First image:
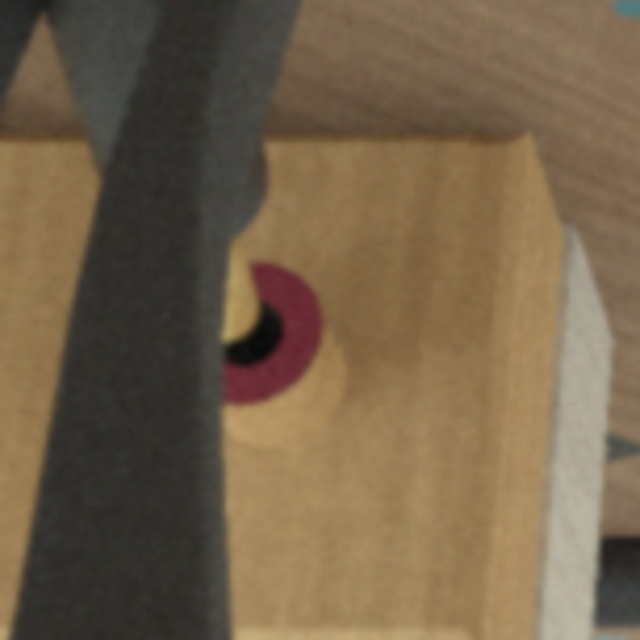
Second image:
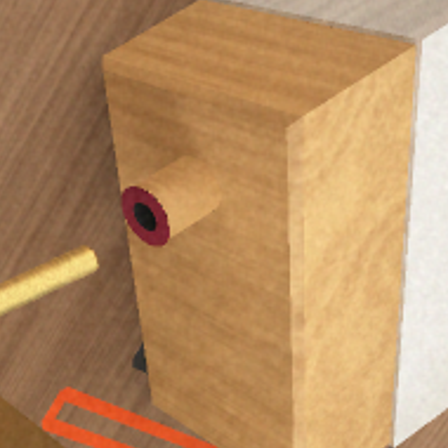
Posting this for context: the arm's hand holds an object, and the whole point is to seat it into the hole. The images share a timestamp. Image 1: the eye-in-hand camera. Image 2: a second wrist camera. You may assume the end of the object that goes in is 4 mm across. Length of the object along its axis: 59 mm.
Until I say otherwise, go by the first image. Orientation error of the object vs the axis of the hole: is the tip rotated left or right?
left

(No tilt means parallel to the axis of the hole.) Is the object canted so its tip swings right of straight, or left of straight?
Left

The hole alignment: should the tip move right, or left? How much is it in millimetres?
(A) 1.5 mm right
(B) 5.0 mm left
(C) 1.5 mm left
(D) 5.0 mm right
C

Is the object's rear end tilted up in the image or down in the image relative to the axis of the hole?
up

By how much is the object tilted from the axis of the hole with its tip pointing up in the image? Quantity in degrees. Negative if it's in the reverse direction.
-4.0

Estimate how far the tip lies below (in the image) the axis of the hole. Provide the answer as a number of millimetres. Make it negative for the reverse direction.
2.9

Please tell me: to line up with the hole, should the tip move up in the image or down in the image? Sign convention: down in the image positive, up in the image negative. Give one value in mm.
-2.9

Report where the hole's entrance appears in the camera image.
[248, 333]

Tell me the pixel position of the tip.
[225, 314]

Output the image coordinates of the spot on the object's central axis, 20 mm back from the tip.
[184, 166]

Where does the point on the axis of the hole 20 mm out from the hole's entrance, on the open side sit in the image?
[176, 219]

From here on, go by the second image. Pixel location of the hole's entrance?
[145, 216]

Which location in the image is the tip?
[92, 256]

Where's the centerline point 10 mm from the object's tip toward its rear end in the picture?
[30, 285]

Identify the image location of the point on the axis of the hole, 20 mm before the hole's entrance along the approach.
[33, 287]

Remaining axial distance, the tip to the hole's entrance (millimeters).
11.9 mm

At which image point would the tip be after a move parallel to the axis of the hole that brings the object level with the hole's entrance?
[158, 214]

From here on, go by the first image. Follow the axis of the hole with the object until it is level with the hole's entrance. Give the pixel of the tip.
[265, 377]

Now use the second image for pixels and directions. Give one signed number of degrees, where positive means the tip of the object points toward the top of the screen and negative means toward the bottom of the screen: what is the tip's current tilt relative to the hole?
-6.7
